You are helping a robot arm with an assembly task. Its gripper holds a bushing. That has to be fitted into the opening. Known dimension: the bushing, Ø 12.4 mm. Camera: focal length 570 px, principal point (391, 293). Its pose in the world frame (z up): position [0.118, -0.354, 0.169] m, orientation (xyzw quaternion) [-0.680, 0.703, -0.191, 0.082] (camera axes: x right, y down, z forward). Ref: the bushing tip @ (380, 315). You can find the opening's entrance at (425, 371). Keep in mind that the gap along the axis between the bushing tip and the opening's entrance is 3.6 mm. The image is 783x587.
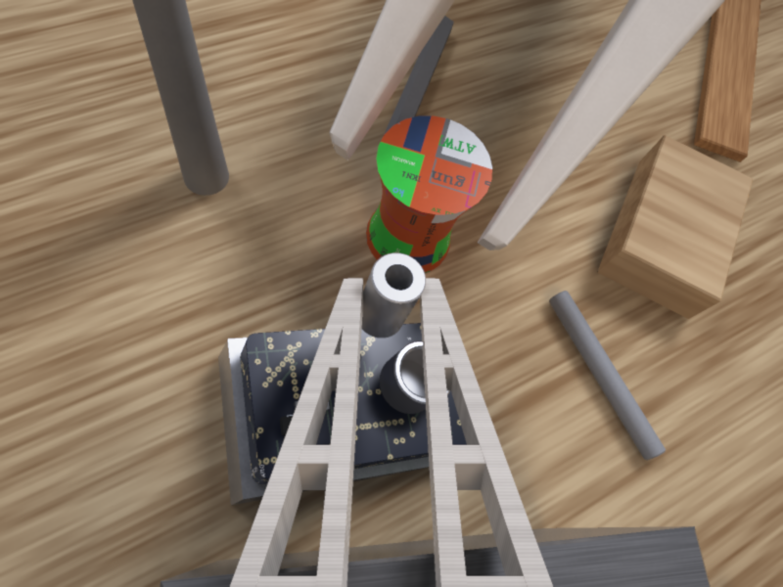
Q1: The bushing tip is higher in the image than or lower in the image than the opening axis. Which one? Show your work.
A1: Tip at (380, 315), opening at (425, 371)
Gap along the axis ≈ 3.6 mm
Pushed straight in, it lands at (375, 320)
Its miss has a component of 44.8 px up in the image
Scale that way ≈ 3.63 px/mm
Offset = 44.8 / 3.63 = 12.3 mm
Final answer: Higher
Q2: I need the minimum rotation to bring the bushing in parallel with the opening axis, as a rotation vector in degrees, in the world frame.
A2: [9, 0, 0]
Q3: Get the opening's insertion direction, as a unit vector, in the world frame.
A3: [-0.03, 0.22, -0.98]
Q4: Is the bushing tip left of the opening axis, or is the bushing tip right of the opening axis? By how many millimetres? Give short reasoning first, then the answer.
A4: Tip at (380, 315), opening at (425, 371)
Gap along the axis ≈ 3.6 mm
Pushed straight in, it lands at (375, 320)
Its miss has a component of 49.9 px left
Scale that way ≈ 3.61 px/mm
Offset = 49.9 / 3.61 = 13.8 mm
Final answer: 13.8 mm left
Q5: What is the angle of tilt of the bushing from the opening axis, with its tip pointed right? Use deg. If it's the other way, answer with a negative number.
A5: 9
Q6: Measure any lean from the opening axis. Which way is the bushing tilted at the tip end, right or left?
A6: Right
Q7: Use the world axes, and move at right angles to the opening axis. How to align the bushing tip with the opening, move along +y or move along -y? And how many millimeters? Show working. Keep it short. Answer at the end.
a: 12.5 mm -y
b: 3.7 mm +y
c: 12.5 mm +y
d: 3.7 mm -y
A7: Move right ≈ 13.8 mm, along [-0.08, -0.97, -0.22]
Move down in the image ≈ 12.3 mm, along [-1.00, 0.07, 0.04]
y: 13.8 × -0.97 + 12.3 × 0.07 = -12.5 mm
Final answer: a
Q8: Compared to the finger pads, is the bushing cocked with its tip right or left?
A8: Left
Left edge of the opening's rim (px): (401, 368)
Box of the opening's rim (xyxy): [402, 348, 447, 396]
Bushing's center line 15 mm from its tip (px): (392, 290)
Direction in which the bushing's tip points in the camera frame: [-0.21, 0.41, 0.89]
